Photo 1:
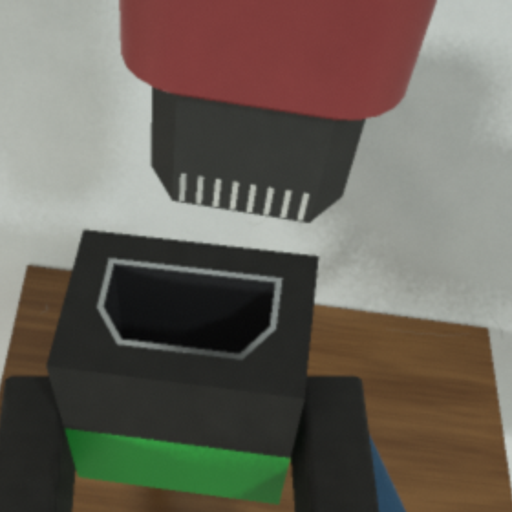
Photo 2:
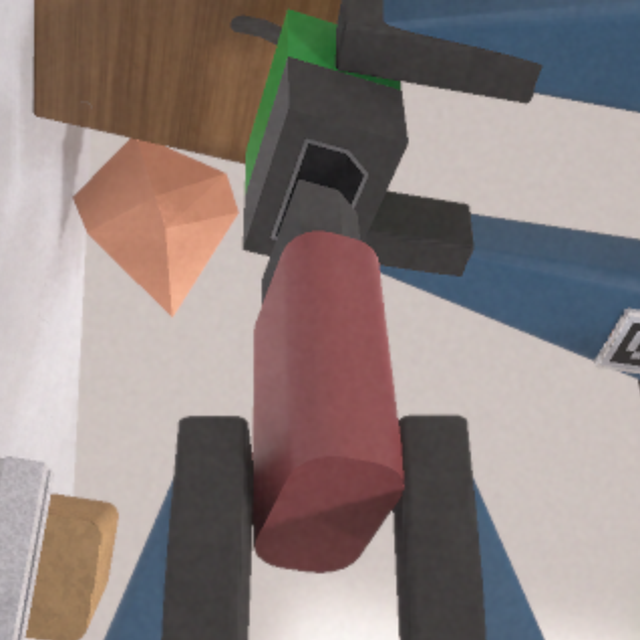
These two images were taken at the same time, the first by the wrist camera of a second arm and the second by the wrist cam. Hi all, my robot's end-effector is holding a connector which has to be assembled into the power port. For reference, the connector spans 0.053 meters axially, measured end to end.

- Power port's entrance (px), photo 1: (187, 309)
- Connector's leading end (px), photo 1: (247, 175)
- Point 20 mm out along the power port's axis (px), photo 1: (186, 180)
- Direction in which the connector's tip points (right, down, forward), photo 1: [-0.04, 0.44, 0.89]
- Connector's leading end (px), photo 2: (310, 239)
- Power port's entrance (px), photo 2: (320, 199)
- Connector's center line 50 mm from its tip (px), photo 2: (325, 500)
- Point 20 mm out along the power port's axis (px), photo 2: (324, 281)
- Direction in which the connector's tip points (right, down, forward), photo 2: [-0.04, -0.80, 0.60]
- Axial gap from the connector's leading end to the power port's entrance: 17.7 mm
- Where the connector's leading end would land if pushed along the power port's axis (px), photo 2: (308, 167)
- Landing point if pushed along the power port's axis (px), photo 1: (238, 288)
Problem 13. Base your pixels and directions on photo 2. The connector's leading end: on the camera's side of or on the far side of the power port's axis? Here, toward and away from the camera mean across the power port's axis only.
Camera's side
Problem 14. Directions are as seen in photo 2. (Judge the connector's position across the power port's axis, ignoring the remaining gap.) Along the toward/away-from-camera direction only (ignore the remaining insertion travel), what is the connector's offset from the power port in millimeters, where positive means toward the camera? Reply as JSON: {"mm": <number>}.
{"mm": 6.5}
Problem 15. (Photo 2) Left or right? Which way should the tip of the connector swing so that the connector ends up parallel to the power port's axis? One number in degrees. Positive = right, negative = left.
1
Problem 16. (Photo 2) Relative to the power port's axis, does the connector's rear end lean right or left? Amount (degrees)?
Right, 1°
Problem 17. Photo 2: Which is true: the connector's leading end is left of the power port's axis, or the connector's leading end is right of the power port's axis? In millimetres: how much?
Left, 1.8 mm
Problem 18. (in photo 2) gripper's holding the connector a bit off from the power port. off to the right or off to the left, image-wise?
to the left
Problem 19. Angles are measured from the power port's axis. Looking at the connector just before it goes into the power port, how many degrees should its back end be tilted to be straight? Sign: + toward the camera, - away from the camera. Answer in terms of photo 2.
-3°
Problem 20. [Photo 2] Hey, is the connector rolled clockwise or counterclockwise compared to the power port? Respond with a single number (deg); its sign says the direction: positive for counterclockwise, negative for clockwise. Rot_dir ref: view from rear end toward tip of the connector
-1
